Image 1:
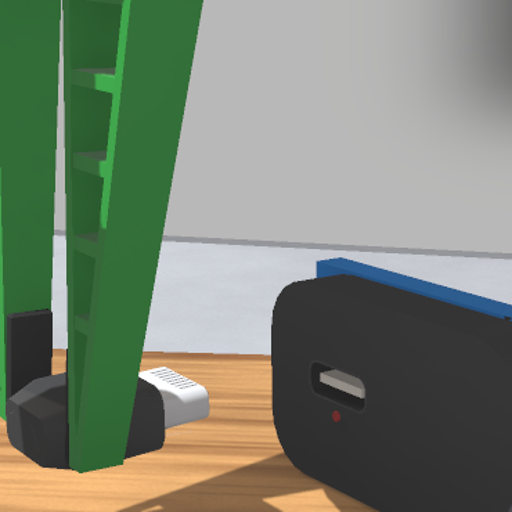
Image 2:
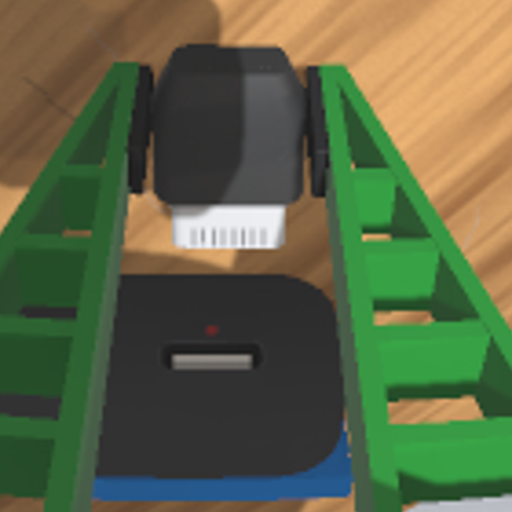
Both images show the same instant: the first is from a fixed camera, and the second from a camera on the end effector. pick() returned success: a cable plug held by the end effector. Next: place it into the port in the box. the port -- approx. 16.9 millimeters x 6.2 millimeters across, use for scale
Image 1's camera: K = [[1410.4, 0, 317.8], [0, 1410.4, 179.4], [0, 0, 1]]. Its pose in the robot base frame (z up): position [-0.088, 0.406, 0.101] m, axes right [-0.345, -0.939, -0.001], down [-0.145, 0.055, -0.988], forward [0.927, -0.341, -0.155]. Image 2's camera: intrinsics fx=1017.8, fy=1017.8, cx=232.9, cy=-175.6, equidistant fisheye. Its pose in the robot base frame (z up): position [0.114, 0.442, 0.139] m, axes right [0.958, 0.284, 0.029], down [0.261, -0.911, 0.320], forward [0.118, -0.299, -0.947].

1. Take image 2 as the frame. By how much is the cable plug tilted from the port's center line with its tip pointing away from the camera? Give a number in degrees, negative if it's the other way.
-2.4
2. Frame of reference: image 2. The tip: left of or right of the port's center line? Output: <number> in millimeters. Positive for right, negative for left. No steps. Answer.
3
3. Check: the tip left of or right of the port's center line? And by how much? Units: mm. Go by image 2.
Right, 3 mm
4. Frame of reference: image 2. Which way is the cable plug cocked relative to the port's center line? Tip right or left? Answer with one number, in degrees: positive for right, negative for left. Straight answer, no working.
0.3
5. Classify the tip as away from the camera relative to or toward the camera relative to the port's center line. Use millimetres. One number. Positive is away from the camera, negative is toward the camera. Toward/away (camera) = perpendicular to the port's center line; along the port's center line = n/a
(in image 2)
-4
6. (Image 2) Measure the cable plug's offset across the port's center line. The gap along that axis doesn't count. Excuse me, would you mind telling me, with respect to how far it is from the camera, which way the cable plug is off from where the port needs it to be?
Too near the camera
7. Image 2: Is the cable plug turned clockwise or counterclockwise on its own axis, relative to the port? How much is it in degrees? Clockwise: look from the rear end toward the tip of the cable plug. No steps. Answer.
Clockwise, 1.9 degrees
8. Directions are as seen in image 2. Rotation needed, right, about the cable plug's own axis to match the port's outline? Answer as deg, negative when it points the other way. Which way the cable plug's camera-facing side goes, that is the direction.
1.9
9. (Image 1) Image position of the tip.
(185, 391)
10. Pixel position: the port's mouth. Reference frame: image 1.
(337, 386)
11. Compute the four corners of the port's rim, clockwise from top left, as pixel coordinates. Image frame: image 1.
(310, 359), (364, 380), (364, 413), (310, 391)
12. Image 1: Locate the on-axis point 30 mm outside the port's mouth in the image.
(200, 416)
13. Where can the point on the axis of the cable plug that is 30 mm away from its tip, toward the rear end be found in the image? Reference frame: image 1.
(28, 432)
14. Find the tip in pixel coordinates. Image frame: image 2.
(228, 237)
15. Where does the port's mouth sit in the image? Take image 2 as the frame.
(212, 356)
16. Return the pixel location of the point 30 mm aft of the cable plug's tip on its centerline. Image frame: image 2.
(228, 62)
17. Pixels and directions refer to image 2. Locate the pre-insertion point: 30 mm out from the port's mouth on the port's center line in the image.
(211, 227)
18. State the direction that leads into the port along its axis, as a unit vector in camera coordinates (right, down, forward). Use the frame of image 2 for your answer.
[-0.01, 0.95, 0.32]
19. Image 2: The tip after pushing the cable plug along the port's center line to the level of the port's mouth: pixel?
(227, 374)
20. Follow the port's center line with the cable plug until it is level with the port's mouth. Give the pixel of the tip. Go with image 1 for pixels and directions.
(329, 361)
